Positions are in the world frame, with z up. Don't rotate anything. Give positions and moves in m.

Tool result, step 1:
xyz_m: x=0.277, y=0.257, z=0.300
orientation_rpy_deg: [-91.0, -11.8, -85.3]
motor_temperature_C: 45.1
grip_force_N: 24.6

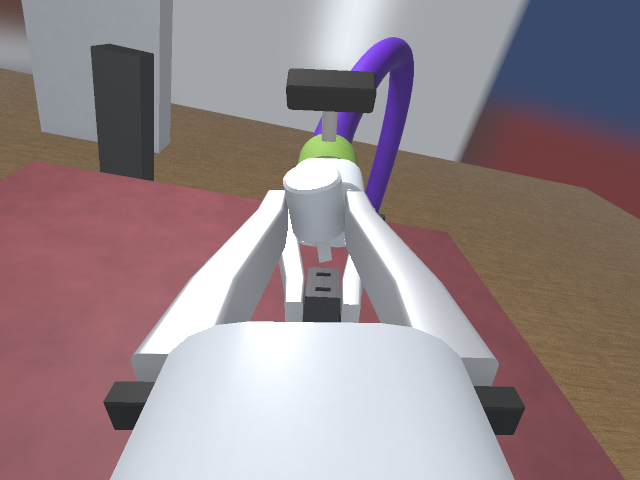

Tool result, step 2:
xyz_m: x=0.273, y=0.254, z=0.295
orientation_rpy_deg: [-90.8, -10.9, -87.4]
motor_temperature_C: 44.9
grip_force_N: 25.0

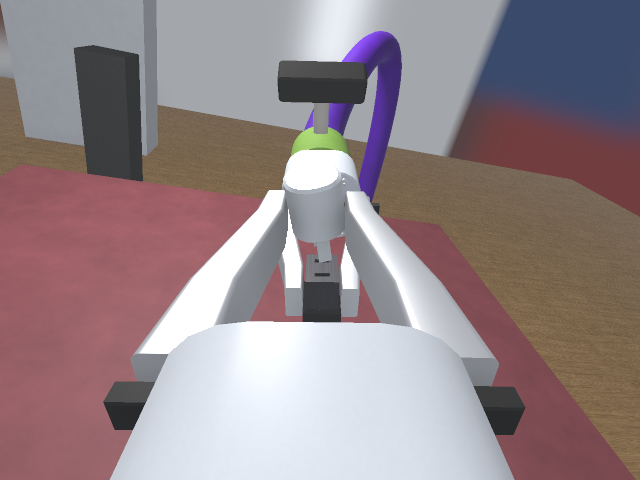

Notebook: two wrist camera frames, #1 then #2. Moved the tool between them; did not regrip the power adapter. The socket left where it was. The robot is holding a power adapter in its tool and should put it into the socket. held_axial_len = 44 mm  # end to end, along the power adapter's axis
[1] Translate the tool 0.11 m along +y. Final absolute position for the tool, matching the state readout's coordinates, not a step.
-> x=0.273, y=0.364, z=0.295
